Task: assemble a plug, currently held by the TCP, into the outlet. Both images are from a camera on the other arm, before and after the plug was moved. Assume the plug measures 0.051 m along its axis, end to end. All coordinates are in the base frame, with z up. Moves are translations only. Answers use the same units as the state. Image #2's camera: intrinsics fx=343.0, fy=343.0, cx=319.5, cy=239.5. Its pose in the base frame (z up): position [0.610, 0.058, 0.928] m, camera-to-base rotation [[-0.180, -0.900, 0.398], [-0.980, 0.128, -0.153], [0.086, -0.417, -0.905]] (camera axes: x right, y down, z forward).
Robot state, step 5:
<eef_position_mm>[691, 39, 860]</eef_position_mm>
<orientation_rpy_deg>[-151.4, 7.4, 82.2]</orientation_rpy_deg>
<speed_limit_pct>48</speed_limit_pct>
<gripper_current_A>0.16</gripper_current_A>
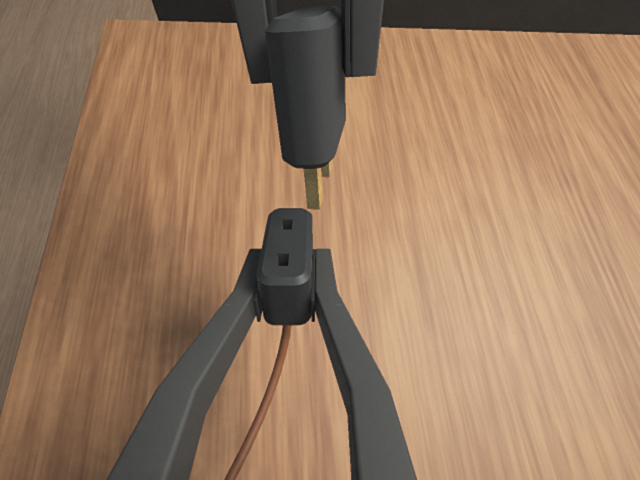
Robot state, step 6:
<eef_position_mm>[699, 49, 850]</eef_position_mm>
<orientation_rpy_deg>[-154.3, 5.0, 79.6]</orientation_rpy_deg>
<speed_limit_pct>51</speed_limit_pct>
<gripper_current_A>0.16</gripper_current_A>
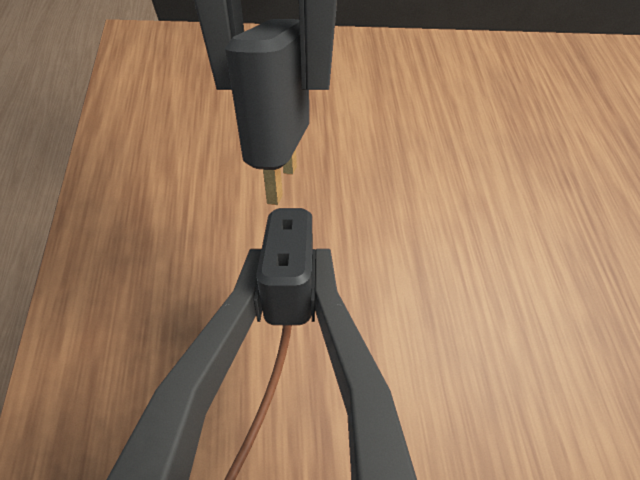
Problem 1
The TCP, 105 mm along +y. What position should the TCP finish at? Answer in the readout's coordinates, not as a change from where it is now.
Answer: [699, 154, 850]

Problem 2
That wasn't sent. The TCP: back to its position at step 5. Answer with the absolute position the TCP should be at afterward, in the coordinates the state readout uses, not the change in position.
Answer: [691, 39, 860]

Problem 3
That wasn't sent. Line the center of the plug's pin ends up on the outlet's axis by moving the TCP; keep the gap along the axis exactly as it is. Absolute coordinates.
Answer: [693, 51, 853]
